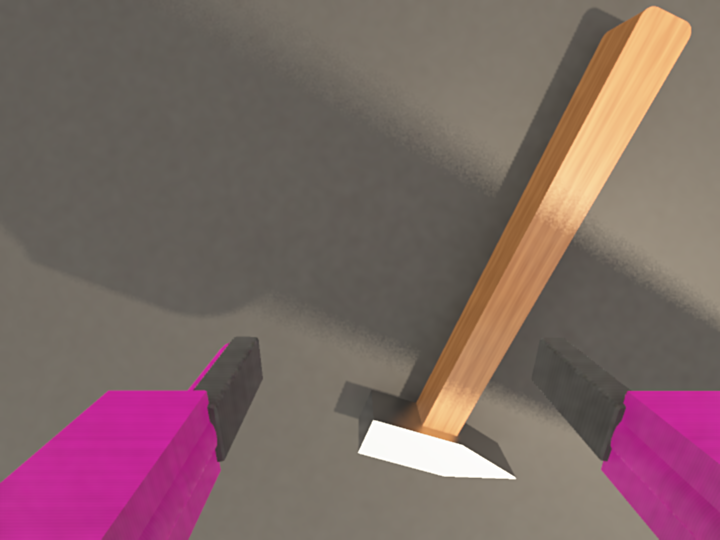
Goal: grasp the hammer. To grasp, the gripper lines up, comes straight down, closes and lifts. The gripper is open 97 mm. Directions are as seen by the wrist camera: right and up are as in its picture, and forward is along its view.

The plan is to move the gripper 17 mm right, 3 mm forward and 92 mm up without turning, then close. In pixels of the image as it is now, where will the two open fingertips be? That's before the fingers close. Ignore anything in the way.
[309, 103] and [575, 105]

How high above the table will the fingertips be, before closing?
8 mm

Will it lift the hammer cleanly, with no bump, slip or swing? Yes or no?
No
